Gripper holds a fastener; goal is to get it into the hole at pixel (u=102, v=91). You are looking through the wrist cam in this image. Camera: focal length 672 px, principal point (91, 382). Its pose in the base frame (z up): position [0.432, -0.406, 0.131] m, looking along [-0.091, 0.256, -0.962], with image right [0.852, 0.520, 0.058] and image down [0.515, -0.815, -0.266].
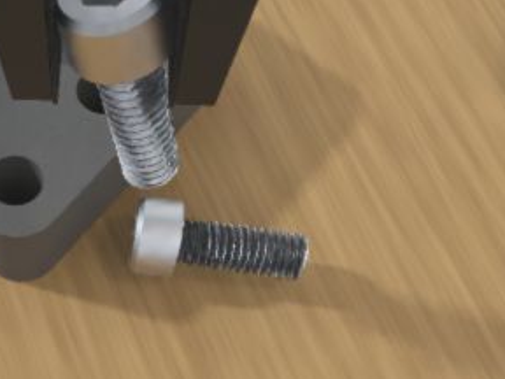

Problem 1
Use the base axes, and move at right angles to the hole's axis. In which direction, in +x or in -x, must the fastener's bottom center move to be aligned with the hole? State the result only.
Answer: -x
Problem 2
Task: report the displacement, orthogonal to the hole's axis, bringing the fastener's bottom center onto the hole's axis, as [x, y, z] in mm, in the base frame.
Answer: [-18.7, 16.7, 0.0]
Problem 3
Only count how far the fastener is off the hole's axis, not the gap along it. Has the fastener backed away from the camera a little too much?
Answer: No
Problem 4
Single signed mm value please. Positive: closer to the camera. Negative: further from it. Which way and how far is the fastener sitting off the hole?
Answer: 22.6
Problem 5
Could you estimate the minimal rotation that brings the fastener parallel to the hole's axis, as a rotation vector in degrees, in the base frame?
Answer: [-3, 18, 0]
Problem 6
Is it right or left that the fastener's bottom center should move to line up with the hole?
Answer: left
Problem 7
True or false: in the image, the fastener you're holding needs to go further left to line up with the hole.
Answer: True
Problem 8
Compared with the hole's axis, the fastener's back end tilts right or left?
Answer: left
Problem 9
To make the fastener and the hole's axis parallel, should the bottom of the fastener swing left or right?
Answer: left
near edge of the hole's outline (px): (98, 113)
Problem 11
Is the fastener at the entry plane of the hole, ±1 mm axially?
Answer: no
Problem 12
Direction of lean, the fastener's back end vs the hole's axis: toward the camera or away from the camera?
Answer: away
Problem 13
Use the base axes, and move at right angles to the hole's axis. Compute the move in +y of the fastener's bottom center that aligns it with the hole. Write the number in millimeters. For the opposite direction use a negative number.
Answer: 16.7
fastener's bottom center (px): (151, 166)
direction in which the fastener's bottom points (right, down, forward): [0.23, 0.37, 0.90]
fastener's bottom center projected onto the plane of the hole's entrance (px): (142, 201)
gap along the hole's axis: 11.3 mm
